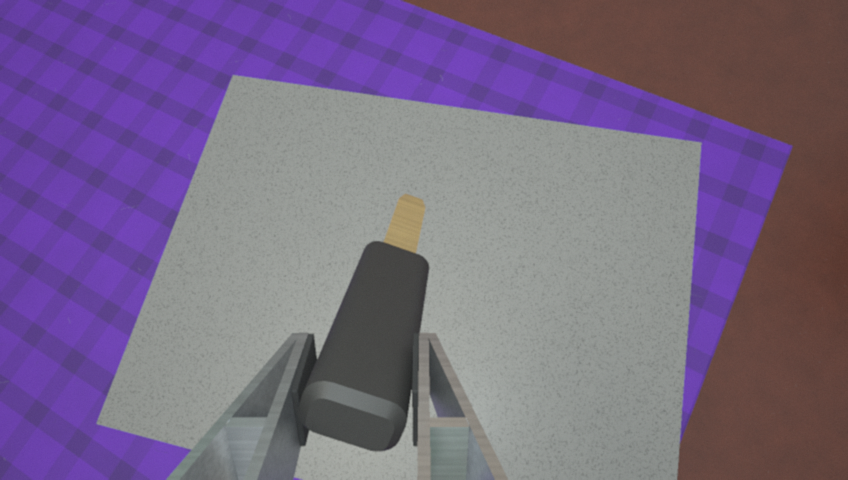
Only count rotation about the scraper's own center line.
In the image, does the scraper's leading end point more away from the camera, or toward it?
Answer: Away
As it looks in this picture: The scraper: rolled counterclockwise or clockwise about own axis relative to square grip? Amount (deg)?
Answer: 19° clockwise
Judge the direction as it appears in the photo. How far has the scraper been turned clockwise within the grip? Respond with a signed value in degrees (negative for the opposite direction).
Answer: 19
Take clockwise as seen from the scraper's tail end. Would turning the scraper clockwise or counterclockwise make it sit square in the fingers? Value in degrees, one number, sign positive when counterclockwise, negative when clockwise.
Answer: 19
